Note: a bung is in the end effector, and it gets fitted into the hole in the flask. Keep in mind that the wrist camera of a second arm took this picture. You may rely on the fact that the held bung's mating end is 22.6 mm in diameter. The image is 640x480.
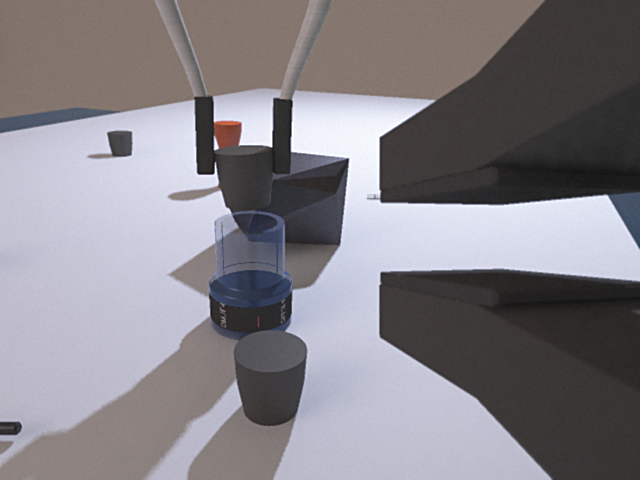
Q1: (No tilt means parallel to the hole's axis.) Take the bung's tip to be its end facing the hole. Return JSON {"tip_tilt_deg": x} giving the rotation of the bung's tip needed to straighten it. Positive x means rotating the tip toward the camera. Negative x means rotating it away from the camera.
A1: {"tip_tilt_deg": -2}
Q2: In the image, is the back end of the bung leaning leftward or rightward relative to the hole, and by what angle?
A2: Leftward, 3°
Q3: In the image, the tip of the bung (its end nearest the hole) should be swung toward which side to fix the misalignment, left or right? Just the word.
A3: left
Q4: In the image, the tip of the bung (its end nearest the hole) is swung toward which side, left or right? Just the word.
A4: right
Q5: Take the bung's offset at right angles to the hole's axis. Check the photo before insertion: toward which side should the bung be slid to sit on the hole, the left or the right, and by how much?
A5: The right, 0.7 mm
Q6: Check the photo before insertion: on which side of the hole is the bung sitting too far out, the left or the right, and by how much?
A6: The left, 0.7 mm
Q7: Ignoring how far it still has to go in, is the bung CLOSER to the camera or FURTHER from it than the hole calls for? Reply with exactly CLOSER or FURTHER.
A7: FURTHER
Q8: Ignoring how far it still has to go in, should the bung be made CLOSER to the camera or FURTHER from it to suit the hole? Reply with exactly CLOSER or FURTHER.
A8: CLOSER
